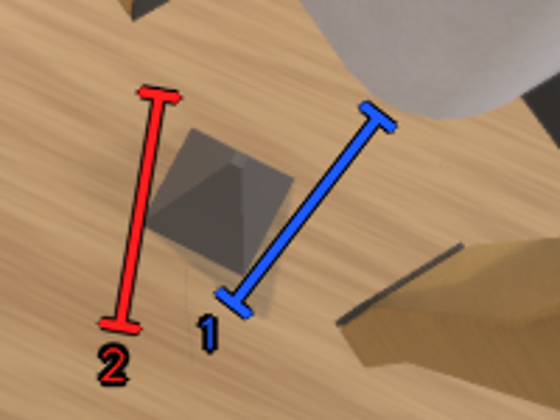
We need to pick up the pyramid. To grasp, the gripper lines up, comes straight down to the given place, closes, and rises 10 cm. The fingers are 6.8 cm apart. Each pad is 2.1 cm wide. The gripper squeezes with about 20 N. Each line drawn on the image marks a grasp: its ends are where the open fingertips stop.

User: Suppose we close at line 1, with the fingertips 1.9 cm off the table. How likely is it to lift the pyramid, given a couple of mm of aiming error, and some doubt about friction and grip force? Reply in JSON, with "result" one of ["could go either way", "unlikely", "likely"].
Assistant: {"result": "unlikely"}
